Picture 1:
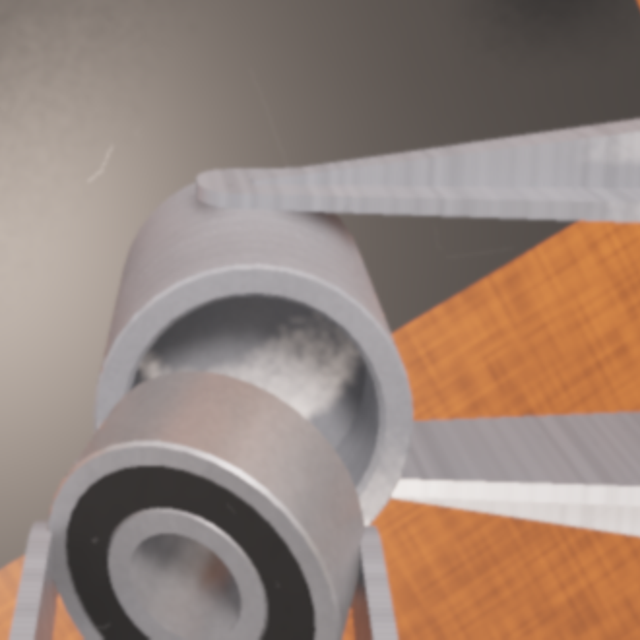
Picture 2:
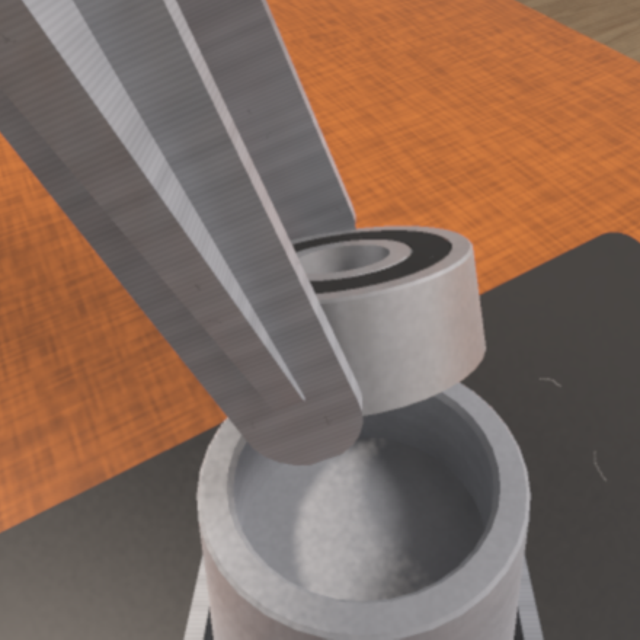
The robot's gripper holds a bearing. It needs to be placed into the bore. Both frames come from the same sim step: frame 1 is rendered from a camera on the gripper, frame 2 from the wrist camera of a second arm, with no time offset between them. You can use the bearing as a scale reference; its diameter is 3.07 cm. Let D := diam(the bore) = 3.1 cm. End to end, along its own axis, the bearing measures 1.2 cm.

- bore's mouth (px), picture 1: (253, 421)
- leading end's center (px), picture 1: (224, 501)
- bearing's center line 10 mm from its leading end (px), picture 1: (190, 573)
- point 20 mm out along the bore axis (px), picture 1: (261, 532)
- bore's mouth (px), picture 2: (363, 467)
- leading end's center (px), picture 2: (353, 355)
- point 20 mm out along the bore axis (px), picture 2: (363, 333)
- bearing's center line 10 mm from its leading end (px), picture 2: (342, 272)
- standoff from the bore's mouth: 0.0137 m
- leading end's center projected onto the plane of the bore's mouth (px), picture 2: (354, 442)
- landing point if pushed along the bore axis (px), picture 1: (222, 429)
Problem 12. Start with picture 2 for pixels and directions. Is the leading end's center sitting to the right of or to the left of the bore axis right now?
left
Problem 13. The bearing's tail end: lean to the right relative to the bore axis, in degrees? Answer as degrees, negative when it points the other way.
-8
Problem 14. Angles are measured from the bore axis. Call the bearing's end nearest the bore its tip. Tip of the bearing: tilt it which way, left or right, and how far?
8° to the left
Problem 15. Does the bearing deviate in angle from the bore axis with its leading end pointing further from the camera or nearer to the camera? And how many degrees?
nearer, 20°
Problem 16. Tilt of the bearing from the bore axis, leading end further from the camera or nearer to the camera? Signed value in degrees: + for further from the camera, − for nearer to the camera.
-20
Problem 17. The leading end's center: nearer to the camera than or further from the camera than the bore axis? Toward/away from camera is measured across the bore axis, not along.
further
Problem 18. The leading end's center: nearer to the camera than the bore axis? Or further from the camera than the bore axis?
further
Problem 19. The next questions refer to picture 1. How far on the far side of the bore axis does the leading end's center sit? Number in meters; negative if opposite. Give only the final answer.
0.0008
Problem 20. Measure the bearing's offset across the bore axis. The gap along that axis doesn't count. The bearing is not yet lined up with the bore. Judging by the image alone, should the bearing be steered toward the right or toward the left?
Toward the right
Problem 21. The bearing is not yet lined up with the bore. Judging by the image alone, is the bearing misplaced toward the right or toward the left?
Toward the left
